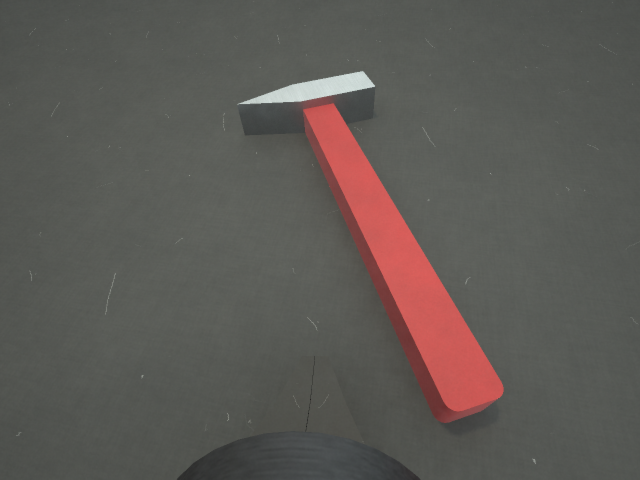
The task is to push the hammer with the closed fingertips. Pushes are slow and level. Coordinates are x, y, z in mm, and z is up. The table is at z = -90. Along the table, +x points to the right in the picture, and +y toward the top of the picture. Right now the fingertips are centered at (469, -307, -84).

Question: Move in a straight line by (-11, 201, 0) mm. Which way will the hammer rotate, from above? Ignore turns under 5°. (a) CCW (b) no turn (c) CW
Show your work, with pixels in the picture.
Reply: The push goes from (315, 364) to (303, 116).
In the picture, it goes mostly up.
The center of mass is at (323, 115). Projected to the push's height, it's at (323, 123).
The push's line passes left of the center of mass.
Pushing up, left of the center of mass, turns it clockwise.
Answer: c
